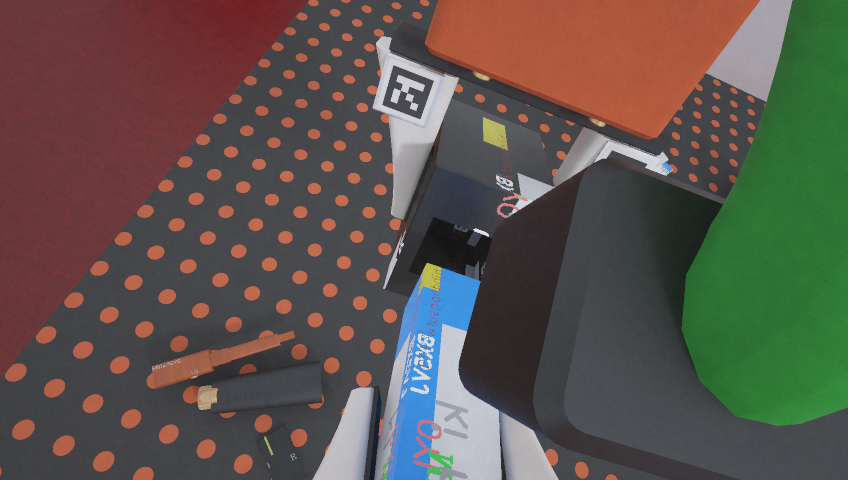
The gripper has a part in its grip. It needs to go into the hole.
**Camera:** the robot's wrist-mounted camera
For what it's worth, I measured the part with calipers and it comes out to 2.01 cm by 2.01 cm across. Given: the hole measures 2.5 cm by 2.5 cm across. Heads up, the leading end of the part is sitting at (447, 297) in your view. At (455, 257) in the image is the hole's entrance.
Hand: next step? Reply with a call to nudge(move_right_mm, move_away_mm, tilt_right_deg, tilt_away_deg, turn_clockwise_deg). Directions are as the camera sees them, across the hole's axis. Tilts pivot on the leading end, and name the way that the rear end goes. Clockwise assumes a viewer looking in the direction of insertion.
nudge(1.5, 1.5, 0, 0, 0)

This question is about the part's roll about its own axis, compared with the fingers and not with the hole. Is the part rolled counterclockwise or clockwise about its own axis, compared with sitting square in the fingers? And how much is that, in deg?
21° clockwise

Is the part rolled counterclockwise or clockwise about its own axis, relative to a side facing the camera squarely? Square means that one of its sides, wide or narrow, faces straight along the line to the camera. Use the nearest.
Clockwise
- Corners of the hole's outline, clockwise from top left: (433, 216), (506, 243), (474, 294), (408, 271)
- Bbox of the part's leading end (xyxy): [404, 262, 493, 328]
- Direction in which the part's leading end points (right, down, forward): [0.10, -0.59, 0.80]
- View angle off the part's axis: 44°
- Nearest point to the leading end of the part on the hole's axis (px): (452, 301)
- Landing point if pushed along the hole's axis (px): (451, 254)
